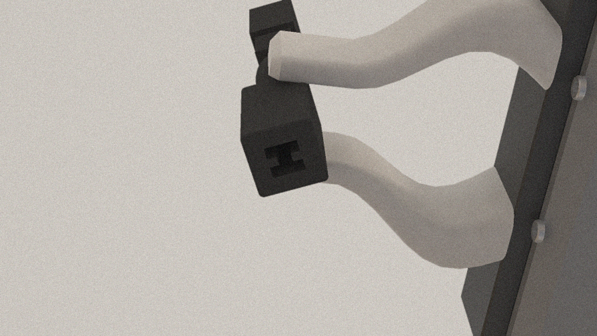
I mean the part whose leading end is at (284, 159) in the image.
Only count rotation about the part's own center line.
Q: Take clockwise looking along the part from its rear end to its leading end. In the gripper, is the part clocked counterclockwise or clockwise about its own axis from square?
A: clockwise
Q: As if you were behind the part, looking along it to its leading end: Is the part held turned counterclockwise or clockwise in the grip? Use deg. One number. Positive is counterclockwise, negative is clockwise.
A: -24
